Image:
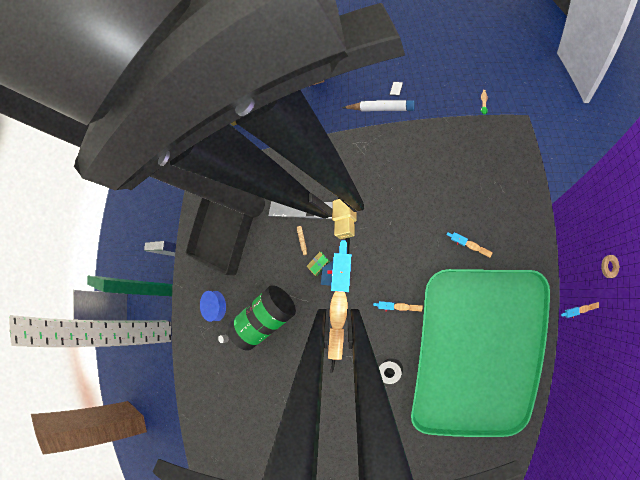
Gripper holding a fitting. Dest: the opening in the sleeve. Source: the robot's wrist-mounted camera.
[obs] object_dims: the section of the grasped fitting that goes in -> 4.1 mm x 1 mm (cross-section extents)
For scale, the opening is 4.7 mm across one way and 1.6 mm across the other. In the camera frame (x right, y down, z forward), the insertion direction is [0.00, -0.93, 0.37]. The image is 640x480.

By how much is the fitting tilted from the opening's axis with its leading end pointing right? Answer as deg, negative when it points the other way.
+4
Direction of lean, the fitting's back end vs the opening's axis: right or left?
Left
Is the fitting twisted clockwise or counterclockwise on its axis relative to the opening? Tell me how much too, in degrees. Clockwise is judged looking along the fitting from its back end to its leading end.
Hard to tell from this view: probably between 88° clockwise and 21° clockwise. I'd look again from closer, or from another side.
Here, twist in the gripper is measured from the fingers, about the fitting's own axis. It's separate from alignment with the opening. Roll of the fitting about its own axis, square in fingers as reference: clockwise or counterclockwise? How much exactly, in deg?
Can't tell exactly from this view: probably between 42° clockwise and 25° counterclockwise. A closer look or another angle would help.
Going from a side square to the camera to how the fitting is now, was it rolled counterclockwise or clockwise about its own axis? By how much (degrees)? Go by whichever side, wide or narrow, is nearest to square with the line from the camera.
Unclear from this view: probably between 23° clockwise and 44° counterclockwise. A closer look or another angle would help.
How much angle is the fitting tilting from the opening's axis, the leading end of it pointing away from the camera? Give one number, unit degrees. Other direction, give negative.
-10
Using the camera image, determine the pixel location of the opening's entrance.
x=344, y=236
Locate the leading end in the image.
x=343, y=240
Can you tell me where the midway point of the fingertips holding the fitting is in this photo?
x=338, y=311
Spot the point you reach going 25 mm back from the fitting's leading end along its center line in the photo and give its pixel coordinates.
x=340, y=283
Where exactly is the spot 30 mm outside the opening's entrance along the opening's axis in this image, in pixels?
x=344, y=286
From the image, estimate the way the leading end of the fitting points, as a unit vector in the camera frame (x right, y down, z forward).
[0.08, -0.98, 0.20]
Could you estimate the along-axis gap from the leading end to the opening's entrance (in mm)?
2
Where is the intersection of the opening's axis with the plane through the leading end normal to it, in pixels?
x=344, y=239
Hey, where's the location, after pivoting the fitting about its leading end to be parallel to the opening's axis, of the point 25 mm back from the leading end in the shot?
x=343, y=282
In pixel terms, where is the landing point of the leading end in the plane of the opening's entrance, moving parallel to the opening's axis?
x=343, y=236
